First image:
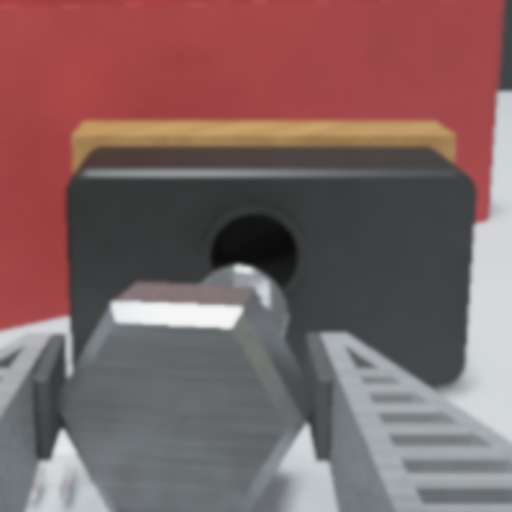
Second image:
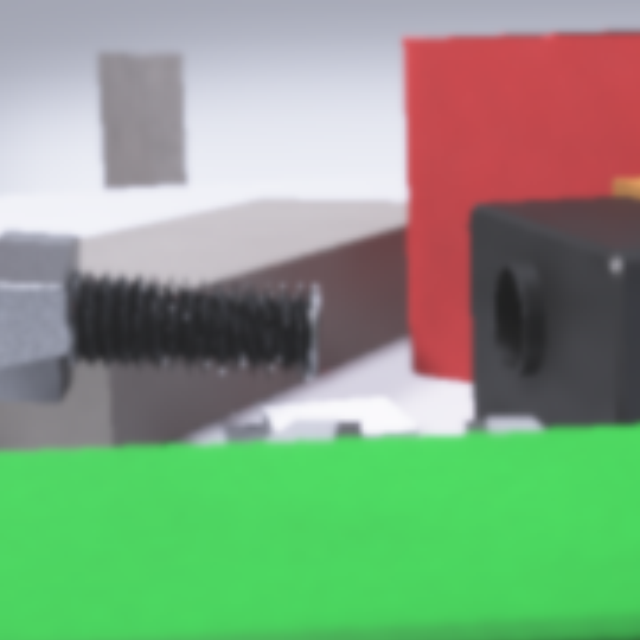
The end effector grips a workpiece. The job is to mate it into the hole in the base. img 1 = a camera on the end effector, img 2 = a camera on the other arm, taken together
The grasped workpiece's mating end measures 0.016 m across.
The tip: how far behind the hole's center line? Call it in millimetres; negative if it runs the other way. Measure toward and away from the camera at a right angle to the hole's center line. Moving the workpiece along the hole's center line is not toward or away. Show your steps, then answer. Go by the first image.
The first image: tip at (240, 314), hole at (254, 256)
The second image: tip at (317, 332), hole at (508, 318)
Let g be the gap along the axis, d the offset away from the first image's camera, and s the offset to the right in the first image
s ≈ -3.6 mm
In the first image it looks 8.8 mm out along the axis: 0.27 g + 0.96 d + 0.03 s = 8.8
In the second image it looks 30.8 mm out along the axis: 0.96 g + 0.02 d - 0.28 s = 30.8
Solving: g = 31.0 mm, d = 0.6 mm
Final answer: 0.6

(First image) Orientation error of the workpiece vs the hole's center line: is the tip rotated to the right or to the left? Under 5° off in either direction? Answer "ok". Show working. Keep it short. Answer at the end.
Tip at (240, 314)
50 mm back along its center line: (177, 413)
If it were straight, that would be at (252, 460)
The difference has a component of 69.0 px to the left
At about 8.98 px/mm, that's 69.0 / 8.98 = 7.7 mm
Its back end leans asin(7.7 / 50) = 9° that way, so its tip points to the right
Final answer: right

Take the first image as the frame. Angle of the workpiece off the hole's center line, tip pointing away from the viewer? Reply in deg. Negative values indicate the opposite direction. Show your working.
Tip at (240, 314)
50 mm back along its center line: (177, 413)
If it were straight, that would be at (252, 460)
The difference has a component of 50.5 px toward the viewer
At about 8.3 px/mm, that's 50.5 / 8.3 = 6.1 mm
Its back end leans asin(6.1 / 50) = 7° that way, so its tip points away from the viewer
Final answer: 7

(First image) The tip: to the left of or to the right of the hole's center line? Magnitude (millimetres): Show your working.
Tip at (240, 314), hole at (254, 256)
Gap along the axis ≈ 31.1 mm
Pushed straight in, it lands at (235, 261)
Its miss has a component of 19.2 px to the left
Scale that way ≈ 5.3 px/mm
Offset = 19.2 / 5.3 = 3.6 mm
Final answer: 3.6 mm left

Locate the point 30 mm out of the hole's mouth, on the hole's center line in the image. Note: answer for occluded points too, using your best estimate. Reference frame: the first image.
(262, 307)

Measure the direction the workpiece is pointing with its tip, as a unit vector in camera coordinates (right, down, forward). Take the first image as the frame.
[0.17, -0.13, 0.98]

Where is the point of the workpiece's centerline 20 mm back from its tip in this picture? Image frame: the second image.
(191, 324)

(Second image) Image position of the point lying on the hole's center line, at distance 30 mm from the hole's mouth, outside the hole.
(327, 330)

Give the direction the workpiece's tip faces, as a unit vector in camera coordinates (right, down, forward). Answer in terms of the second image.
[0.99, 0.07, 0.10]

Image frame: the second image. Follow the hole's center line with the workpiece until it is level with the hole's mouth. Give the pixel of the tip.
(502, 320)
